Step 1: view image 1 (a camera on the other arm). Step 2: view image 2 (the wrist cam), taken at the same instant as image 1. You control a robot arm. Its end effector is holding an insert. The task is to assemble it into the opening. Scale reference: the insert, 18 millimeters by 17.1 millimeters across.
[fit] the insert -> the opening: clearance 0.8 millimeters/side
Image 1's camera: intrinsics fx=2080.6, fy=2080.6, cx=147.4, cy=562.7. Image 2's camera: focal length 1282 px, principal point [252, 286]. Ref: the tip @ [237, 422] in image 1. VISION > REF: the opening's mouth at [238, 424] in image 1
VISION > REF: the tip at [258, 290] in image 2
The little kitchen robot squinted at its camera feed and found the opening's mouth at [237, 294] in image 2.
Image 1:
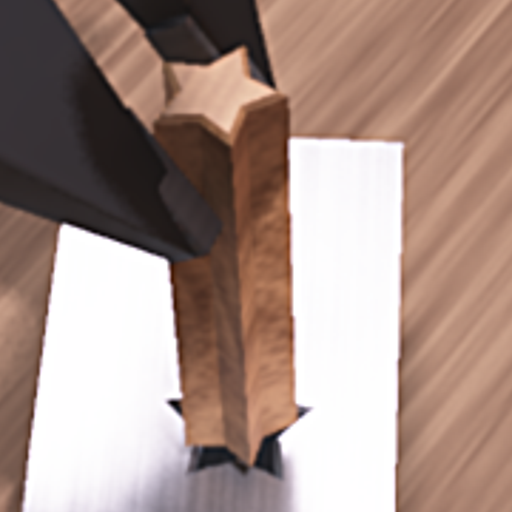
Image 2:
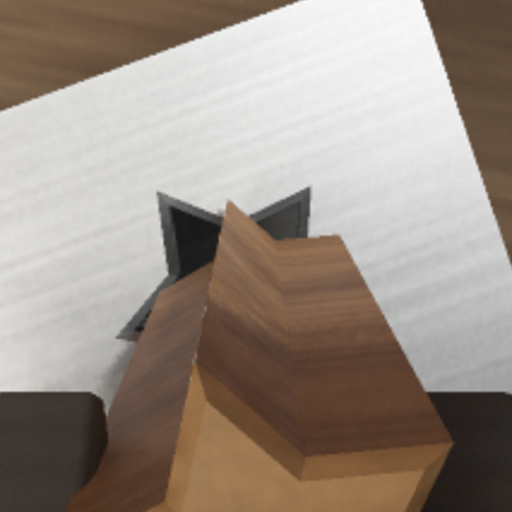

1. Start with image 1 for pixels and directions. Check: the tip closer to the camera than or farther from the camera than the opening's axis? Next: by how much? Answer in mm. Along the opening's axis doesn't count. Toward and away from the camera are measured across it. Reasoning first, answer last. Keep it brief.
Tip at [237, 422], opening at [238, 424]
Gap along the axis ≈ 3.4 mm
Pushed straight in, it lands at [237, 435]
Its miss has a component of 11.2 px closer to the camera
Scale that way ≈ 5.15 px/mm
Offset = 11.2 / 5.15 = 2.2 mm
Final answer: 2.2 mm closer

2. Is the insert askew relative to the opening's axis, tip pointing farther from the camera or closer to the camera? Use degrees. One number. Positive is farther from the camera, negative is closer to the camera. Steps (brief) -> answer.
If it were straight, the insert would be seen about 35° from end-on
It's seen about 37° from end-on
Its rear end leans 37 - 35 = 2° farther from the camera, so its tip points closer to the camera
Final answer: -2

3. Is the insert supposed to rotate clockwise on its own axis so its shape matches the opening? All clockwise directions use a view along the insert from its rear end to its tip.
no

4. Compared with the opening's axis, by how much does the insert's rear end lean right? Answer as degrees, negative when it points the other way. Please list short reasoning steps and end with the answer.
Tip at [237, 422]
50 mm back along its center line: [223, 204]
If it were straight, that would be at [240, 210]
The difference has a component of 17.9 px left
At about 7.31 px/mm, that's 17.9 / 7.31 = 2.4 mm
Its rear end leans asin(2.4 / 50) = 3° that way, so its tip points right
Final answer: -3
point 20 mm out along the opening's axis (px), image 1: [239, 347]
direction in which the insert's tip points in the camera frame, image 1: [0.08, 0.54, 0.84]
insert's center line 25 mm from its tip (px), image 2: [260, 344]
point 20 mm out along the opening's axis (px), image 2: [235, 321]
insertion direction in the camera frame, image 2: [0.00, -0.11, 0.99]
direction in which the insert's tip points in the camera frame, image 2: [0.00, -0.16, 0.99]
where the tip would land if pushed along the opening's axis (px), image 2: [258, 286]
